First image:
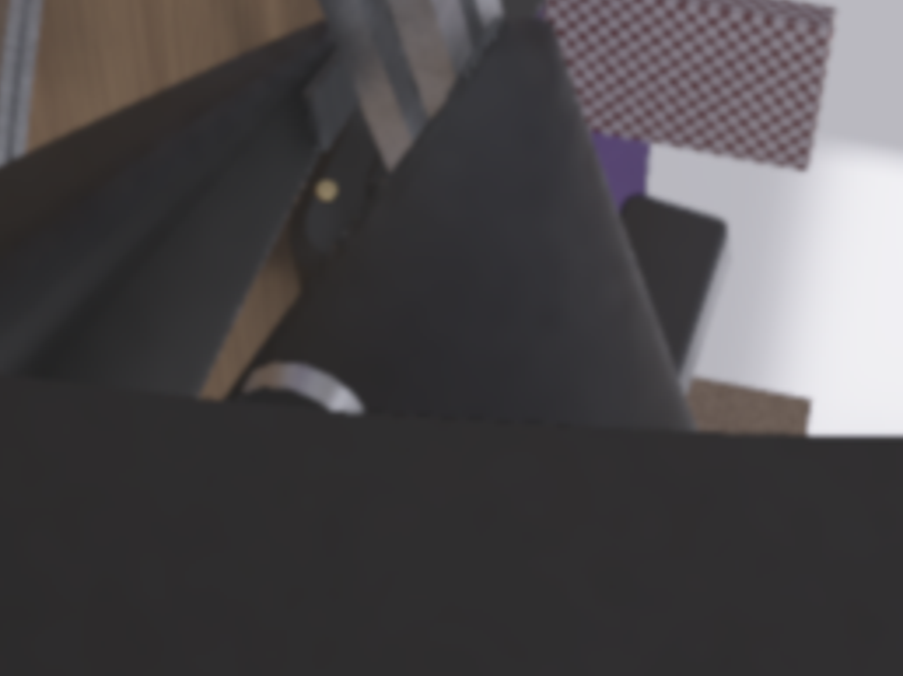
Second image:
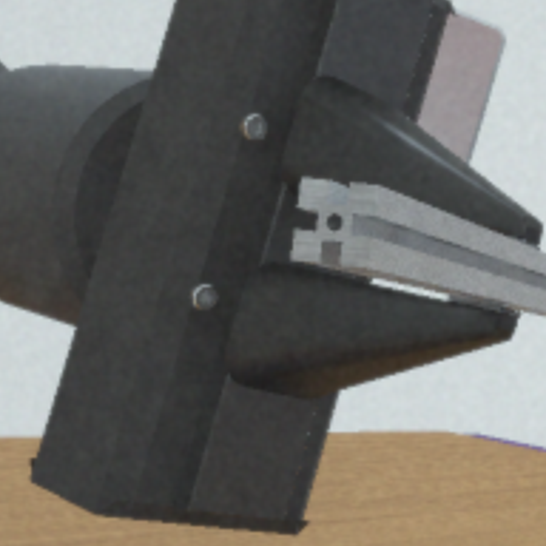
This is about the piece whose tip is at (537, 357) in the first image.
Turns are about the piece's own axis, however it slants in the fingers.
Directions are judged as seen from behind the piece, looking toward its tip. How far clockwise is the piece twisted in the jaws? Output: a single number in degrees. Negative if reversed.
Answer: 7
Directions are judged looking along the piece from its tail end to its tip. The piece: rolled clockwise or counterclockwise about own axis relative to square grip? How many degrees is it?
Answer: clockwise, 7°
